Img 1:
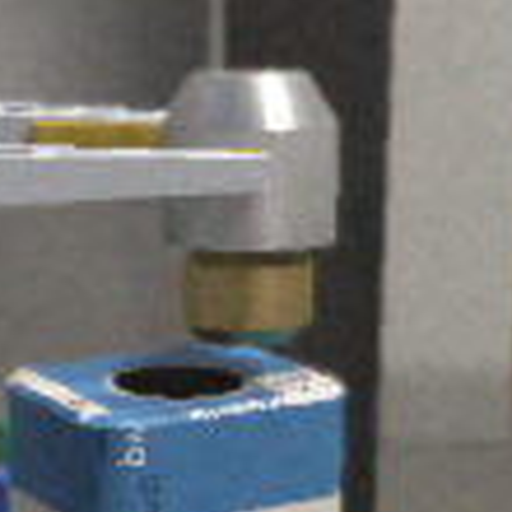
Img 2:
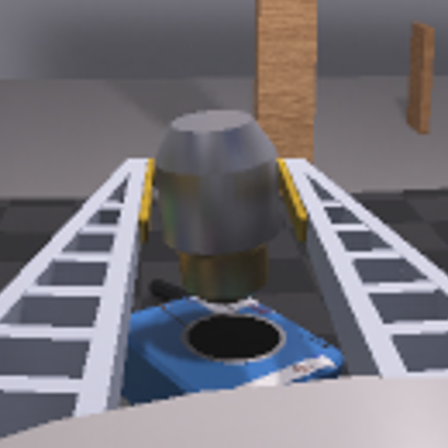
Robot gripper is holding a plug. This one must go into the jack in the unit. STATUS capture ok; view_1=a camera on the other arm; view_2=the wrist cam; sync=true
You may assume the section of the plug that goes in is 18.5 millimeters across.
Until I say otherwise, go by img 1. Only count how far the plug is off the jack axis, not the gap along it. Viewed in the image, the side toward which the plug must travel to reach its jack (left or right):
Left

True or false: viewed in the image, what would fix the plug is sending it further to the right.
False

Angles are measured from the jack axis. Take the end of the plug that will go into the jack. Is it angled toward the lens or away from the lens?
Toward the lens

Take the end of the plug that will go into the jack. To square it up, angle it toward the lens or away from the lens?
Away from the lens
